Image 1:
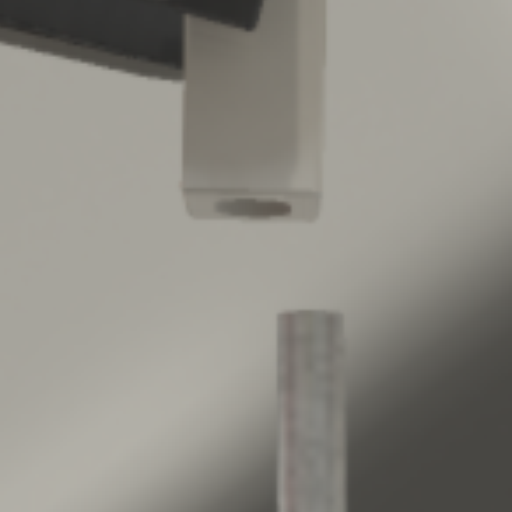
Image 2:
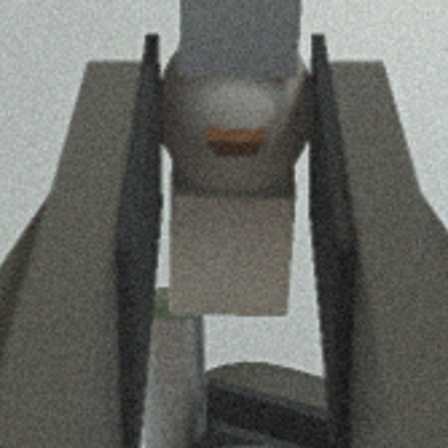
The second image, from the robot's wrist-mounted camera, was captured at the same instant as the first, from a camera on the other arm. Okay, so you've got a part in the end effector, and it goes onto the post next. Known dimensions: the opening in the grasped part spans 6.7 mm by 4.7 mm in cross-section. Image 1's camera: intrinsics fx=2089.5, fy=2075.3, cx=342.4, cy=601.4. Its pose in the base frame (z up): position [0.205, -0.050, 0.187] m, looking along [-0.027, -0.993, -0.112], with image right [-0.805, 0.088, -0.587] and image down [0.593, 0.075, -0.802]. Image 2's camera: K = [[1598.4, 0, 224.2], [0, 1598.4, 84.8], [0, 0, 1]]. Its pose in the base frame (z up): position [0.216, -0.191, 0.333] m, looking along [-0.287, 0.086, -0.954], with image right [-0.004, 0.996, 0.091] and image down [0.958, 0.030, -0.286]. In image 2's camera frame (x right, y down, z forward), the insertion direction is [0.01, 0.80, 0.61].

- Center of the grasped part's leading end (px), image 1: (252, 208)
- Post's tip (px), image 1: (310, 317)
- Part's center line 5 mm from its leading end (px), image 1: (254, 125)
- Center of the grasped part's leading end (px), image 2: (228, 284)
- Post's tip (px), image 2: (170, 304)
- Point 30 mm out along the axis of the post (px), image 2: (160, 36)
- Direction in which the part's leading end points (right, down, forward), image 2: [-0.03, 0.81, 0.58]
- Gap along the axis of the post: 5.9 mm
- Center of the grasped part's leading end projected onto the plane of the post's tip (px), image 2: (228, 332)
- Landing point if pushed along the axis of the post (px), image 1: (253, 305)
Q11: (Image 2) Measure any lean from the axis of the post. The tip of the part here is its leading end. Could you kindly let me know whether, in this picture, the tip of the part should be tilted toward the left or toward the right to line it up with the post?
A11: The tip should be tilted toward the right.
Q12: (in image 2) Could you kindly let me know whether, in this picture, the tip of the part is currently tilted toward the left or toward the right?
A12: The tip is tilted toward the left.
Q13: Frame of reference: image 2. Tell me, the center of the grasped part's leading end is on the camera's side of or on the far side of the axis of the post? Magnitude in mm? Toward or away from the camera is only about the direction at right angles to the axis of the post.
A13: 3.7 mm to the camera's side
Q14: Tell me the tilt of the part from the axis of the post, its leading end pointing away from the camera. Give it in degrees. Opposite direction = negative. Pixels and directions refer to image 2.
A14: -1
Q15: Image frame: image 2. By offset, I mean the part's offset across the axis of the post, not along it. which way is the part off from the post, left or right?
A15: right
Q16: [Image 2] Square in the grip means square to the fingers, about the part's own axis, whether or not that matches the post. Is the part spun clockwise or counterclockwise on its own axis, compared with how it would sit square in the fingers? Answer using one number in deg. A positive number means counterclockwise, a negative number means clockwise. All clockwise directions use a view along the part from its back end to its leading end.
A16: 0
